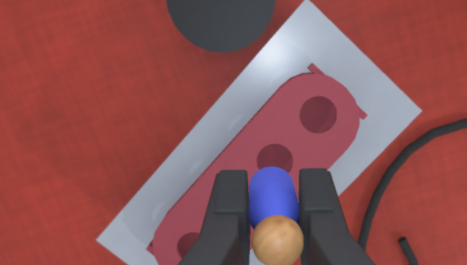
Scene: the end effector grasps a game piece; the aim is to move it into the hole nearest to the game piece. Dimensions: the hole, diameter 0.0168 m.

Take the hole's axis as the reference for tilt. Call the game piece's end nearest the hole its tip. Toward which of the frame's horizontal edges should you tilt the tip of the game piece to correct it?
Toward the bottom edge
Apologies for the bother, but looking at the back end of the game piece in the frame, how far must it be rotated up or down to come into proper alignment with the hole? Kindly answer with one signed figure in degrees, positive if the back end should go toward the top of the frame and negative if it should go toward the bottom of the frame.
+5°
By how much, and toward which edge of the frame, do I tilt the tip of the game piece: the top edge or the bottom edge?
5° toward the bottom edge
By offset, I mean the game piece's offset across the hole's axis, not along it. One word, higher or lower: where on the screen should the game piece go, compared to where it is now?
lower
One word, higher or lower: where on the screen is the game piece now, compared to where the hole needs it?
higher
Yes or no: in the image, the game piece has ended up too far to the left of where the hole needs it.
Yes
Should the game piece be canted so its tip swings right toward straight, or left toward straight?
Right
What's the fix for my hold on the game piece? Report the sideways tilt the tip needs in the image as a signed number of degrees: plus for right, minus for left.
3°
